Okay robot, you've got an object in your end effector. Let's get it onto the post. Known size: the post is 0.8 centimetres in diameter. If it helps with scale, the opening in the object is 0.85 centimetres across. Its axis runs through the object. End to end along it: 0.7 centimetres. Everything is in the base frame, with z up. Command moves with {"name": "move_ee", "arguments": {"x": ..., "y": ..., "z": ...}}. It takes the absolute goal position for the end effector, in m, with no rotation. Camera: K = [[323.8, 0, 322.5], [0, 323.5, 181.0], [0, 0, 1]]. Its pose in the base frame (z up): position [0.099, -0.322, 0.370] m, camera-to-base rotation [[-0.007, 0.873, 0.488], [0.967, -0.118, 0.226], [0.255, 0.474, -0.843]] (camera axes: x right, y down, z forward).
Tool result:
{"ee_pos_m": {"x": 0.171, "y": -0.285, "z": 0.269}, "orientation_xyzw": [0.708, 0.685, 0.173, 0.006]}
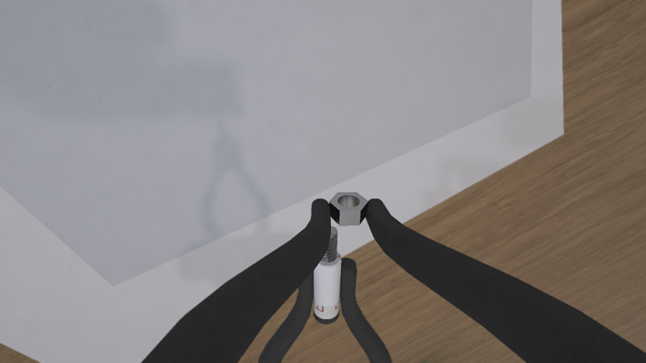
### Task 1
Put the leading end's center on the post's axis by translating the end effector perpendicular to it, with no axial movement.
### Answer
{"name": "move_ee", "arguments": {"x": 0.171, "y": -0.292, "z": 0.266}}
